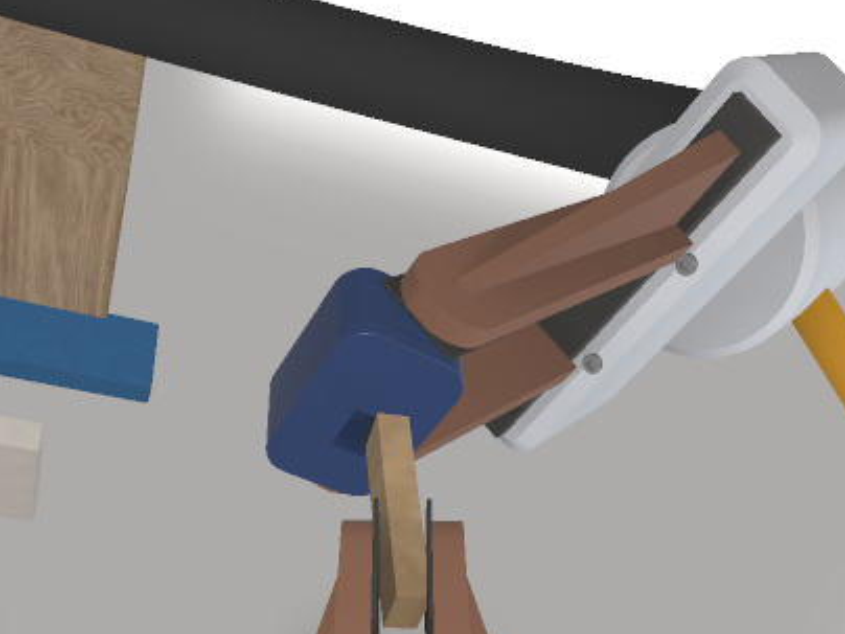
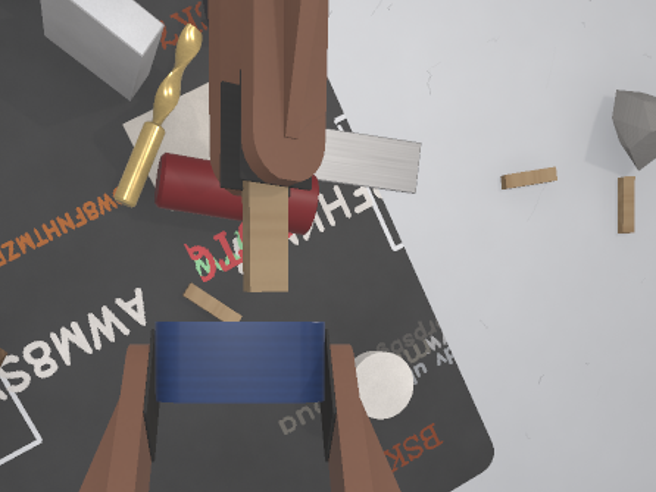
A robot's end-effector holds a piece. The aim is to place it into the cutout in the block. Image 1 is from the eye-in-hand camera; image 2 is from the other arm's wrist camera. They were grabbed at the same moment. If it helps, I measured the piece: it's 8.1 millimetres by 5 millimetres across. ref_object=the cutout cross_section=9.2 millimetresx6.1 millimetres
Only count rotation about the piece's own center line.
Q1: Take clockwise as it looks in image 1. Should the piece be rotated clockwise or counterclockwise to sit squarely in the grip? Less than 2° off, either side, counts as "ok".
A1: counterclockwise

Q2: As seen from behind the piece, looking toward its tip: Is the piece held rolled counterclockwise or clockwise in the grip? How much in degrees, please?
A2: clockwise, 14°

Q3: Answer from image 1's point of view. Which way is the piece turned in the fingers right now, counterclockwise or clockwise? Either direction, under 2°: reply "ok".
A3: clockwise

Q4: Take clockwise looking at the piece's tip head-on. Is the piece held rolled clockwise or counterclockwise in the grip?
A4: counterclockwise
